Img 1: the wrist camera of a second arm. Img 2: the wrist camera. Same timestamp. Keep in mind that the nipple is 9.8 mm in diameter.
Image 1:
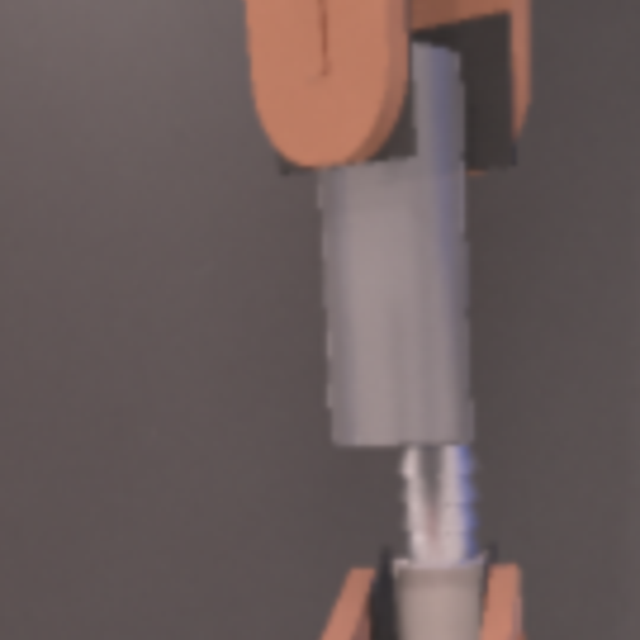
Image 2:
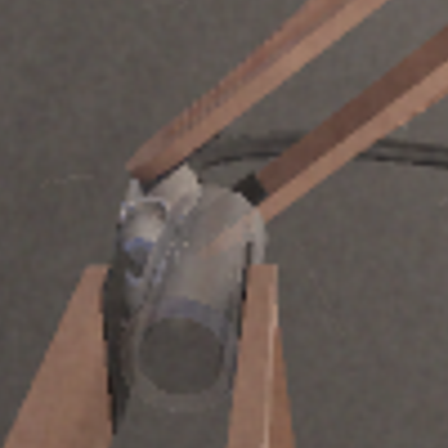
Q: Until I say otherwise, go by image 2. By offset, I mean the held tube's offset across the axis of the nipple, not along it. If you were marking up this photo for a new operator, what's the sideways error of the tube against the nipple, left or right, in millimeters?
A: Right, 9.1 mm
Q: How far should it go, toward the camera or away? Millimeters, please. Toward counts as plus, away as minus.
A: -7.6 mm
